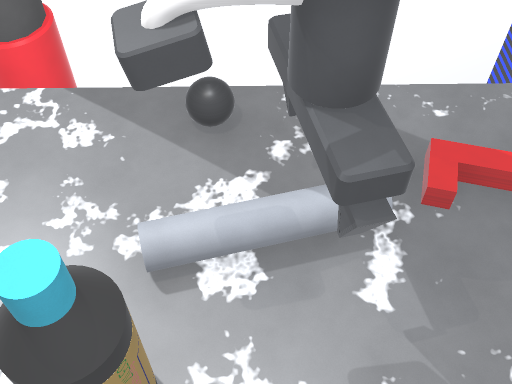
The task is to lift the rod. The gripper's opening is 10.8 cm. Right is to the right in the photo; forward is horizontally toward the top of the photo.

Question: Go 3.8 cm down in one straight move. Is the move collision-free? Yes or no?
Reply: Yes
